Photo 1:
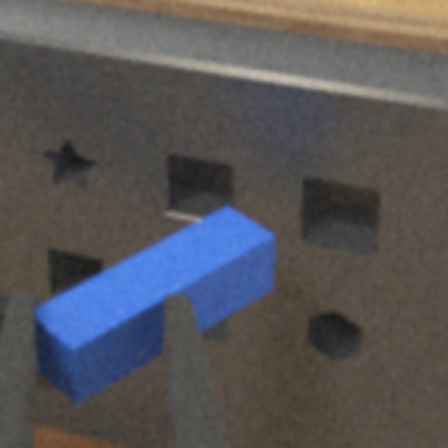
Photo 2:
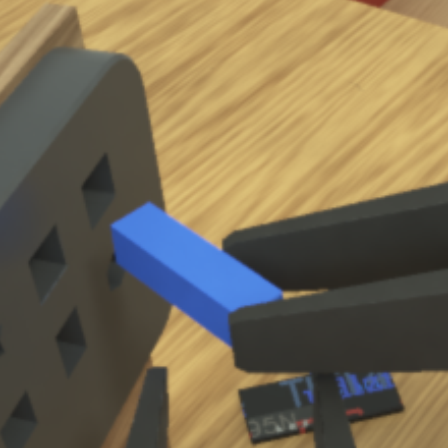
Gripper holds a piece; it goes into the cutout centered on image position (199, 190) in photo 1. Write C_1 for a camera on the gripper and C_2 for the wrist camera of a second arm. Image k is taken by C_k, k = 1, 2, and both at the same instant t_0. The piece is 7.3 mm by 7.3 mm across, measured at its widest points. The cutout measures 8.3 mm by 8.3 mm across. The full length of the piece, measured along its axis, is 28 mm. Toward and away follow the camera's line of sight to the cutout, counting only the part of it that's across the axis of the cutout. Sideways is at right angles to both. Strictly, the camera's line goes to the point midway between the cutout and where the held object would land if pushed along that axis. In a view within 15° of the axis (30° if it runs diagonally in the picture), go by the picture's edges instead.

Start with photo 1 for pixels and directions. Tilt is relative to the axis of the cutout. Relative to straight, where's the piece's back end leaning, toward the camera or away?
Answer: It's leaning away from the camera.
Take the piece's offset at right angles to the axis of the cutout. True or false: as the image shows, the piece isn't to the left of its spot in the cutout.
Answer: True
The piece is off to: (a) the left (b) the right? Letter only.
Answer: b
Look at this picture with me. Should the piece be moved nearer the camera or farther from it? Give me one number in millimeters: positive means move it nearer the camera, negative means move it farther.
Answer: -4.2 mm
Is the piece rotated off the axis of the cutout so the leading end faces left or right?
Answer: Right
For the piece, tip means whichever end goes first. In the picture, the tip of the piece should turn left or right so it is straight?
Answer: left
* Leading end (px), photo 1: (251, 246)
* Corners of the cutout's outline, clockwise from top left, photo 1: (165, 154), (232, 166), (232, 226), (167, 213)
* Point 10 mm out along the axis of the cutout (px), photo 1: (168, 235)
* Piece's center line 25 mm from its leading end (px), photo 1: (74, 346)
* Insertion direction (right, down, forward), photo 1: [0.40, -0.46, 0.79]
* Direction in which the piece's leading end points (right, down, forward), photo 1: [0.77, -0.35, 0.54]
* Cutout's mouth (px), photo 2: (49, 264)
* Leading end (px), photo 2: (132, 232)
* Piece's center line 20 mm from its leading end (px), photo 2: (224, 297)
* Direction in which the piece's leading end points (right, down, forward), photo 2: [-0.69, -0.44, 0.57]
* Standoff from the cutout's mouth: 9.0 mm
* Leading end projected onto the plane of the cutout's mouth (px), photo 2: (77, 222)
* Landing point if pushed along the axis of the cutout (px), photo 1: (275, 205)
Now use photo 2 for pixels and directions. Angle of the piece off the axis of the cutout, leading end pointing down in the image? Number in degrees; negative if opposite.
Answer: -19
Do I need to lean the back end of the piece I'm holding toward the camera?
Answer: No.
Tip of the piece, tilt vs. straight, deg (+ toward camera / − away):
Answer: -19°
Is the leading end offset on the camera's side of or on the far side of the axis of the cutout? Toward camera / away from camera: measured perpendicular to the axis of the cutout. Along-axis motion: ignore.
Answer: Far side
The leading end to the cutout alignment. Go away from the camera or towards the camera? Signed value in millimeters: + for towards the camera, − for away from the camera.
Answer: +6.4
